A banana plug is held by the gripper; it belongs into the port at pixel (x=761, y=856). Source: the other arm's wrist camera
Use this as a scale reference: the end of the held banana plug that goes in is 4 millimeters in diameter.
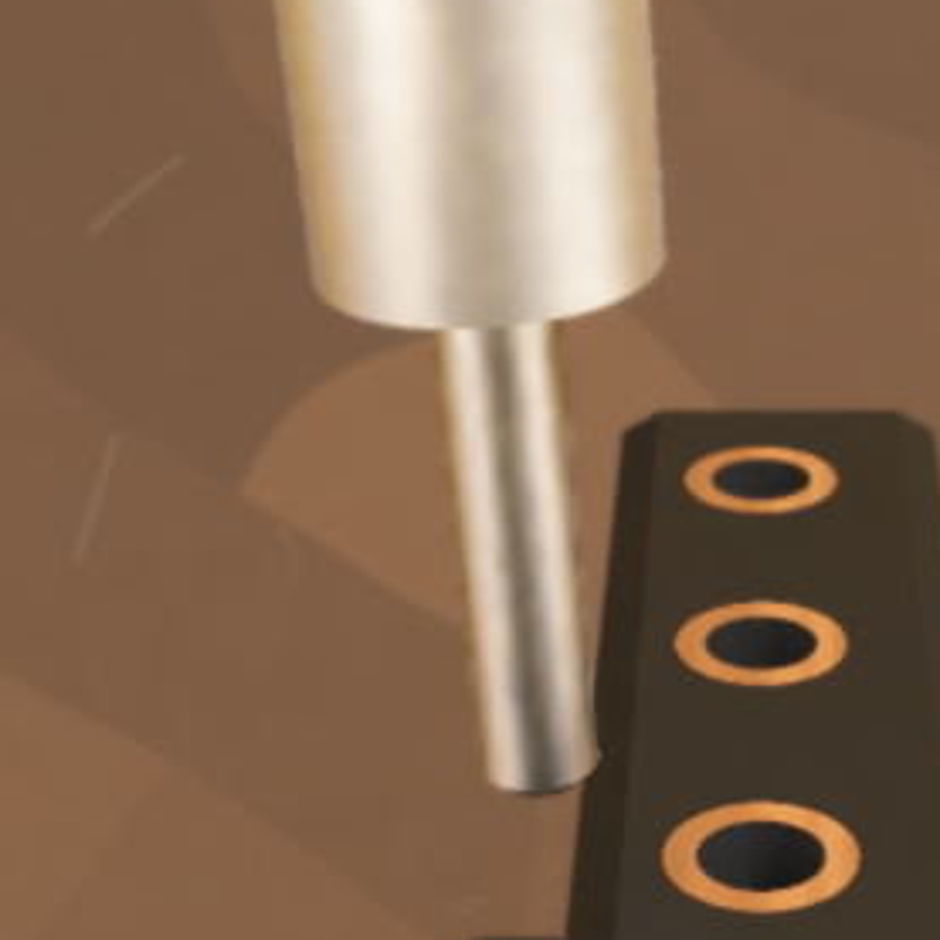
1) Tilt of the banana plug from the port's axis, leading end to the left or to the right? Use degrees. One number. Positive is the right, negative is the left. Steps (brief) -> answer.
Leading end at x=540, y=775
20 mm back along its center line: x=483, y=199
If it were straight, that would be at x=509, y=199
The difference has a component of 26.7 px to the left
At about 33.83 px/mm, that's 26.7 / 33.83 = 0.8 mm
Its back end leans asin(0.8 / 20) = 2° that way, so its leading end points to the right
=> 2

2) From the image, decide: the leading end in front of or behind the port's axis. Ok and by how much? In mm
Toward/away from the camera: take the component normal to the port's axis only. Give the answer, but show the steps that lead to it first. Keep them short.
Leading end at x=540, y=775, port at x=761, y=856
Gap along the axis ≈ 2.8 mm
Pushed straight in, it lands at x=544, y=844
Its miss has a component of 18.2 px away from the viewer
Scale that way ≈ 15.94 px/mm
Offset = 18.2 / 15.94 = 1.1 mm
=> 1.1 mm behind
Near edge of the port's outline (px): x=764, y=893
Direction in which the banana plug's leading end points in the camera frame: [0.04, 0.85, 0.53]
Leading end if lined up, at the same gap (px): x=761, y=787
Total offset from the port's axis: 7.5 mm
